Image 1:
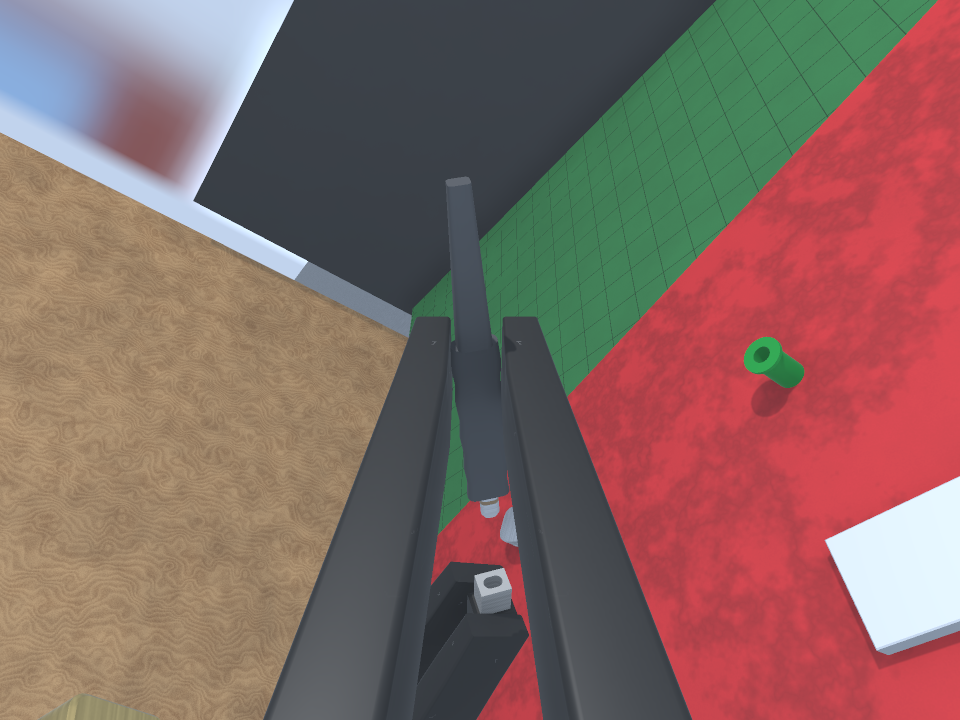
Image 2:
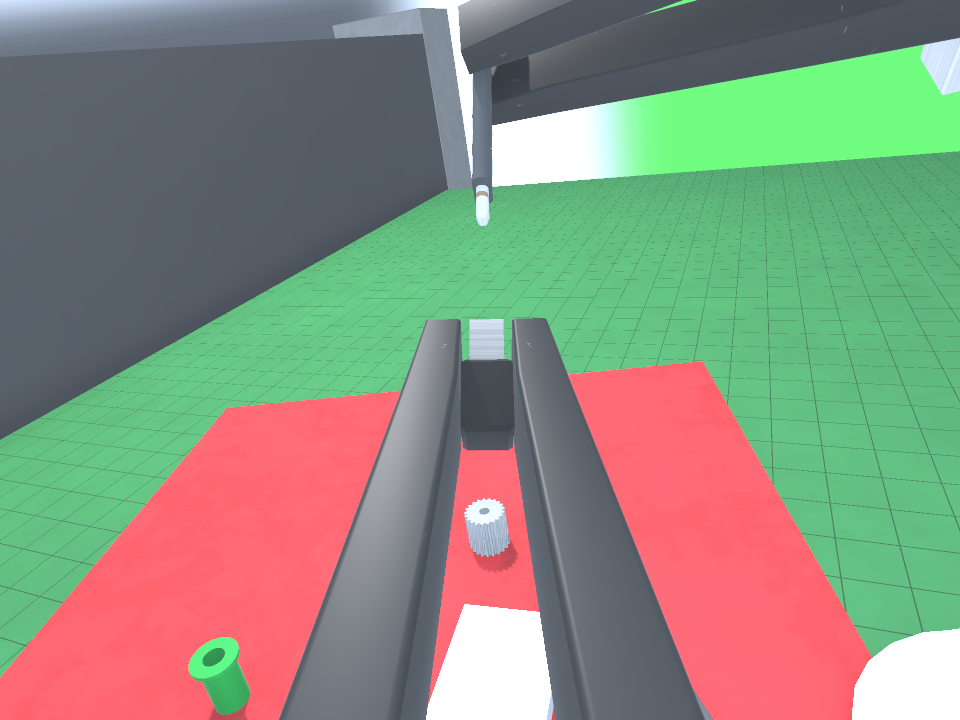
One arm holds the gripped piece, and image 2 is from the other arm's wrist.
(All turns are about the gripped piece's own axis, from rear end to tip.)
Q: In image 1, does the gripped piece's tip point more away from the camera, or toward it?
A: Away
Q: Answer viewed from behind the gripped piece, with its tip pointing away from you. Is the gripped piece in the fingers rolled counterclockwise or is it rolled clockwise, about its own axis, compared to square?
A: Counterclockwise
